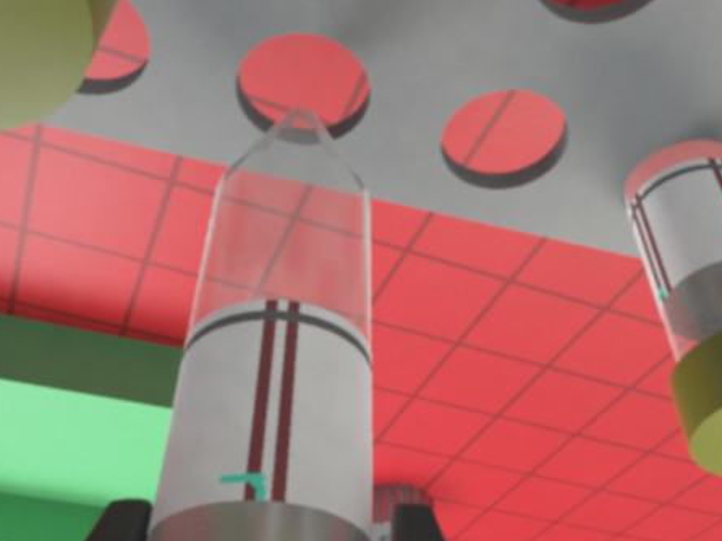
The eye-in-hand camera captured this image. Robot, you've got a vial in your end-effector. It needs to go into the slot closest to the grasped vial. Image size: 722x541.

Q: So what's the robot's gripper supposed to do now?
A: It's lined up and straight, so guide it straight in.
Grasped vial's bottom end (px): (301, 121)
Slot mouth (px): (303, 92)
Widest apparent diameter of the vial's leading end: 34 px
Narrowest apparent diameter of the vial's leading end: 27 px
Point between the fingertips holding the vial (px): (273, 513)
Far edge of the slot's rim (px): (297, 144)
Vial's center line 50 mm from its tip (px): (273, 412)
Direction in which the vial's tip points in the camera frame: [-0.01, -0.71, 0.70]
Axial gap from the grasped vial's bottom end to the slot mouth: 7 mm
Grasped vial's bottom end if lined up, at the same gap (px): (300, 120)
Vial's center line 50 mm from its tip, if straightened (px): (270, 411)
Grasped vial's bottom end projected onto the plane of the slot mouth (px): (304, 92)
